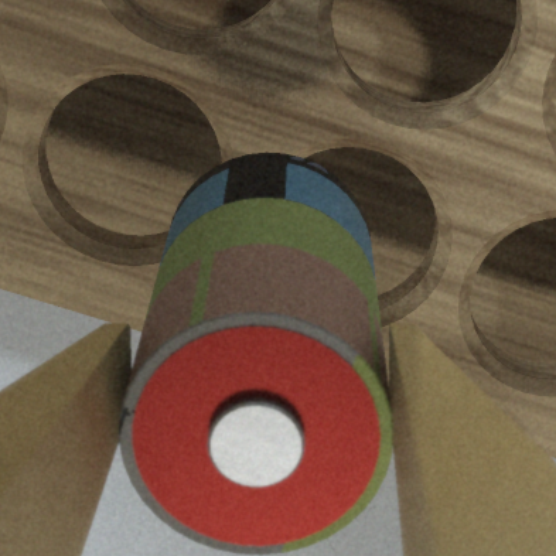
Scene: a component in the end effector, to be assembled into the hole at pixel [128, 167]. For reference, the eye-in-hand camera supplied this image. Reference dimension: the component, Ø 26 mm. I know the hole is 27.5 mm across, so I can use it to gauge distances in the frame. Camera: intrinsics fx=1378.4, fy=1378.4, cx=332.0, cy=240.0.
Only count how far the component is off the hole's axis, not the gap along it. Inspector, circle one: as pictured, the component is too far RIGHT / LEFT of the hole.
Right
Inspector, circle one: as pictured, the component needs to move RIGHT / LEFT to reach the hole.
Left
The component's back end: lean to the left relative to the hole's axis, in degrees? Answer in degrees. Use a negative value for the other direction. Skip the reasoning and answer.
-1
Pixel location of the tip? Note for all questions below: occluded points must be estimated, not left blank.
(269, 248)
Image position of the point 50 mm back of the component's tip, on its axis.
(256, 439)
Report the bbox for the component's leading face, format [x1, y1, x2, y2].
[169, 151, 370, 340]
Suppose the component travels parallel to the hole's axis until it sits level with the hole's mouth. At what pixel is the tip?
(278, 175)
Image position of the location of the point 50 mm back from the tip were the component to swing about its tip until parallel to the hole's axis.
(247, 439)
